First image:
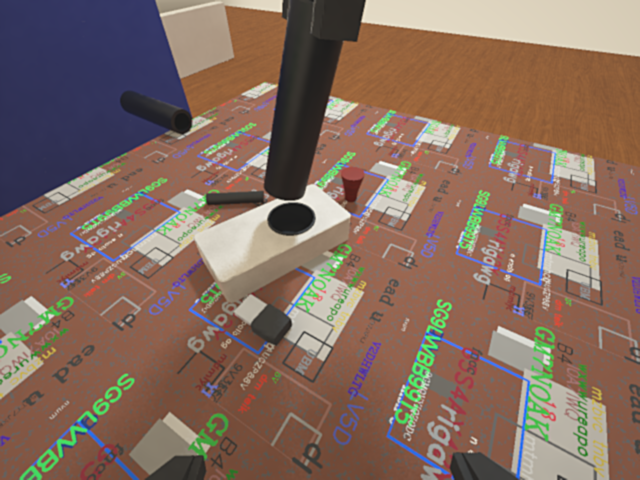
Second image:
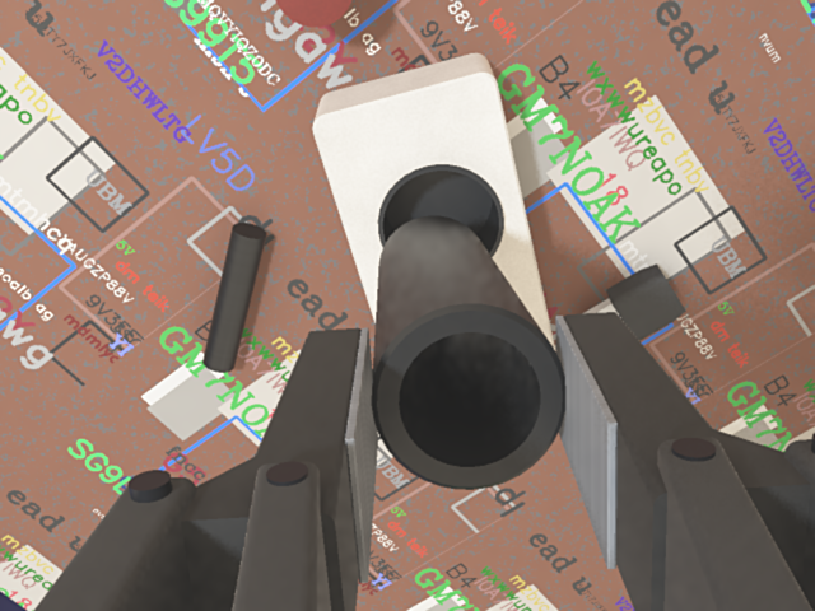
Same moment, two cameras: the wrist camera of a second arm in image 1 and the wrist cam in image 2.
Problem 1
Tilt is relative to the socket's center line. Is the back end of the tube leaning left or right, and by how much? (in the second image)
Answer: Right, 2°
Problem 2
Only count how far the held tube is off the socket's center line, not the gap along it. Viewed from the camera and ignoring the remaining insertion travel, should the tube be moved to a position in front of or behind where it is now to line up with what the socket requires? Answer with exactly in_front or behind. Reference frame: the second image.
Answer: in_front
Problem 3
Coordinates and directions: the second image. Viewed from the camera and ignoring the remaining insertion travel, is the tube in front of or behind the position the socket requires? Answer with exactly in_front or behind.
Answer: behind
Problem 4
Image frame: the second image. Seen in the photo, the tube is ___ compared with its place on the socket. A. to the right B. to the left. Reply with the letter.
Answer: B
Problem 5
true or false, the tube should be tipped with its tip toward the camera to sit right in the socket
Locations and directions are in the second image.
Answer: true
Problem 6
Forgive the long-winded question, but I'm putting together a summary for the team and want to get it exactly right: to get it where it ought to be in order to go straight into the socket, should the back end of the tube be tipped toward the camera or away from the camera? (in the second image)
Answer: Away
